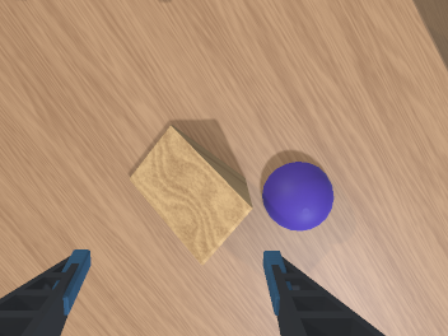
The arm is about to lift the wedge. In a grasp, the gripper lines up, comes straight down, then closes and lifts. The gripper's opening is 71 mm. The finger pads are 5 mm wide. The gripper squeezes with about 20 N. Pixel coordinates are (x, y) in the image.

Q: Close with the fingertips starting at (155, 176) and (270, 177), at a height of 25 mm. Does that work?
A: No.
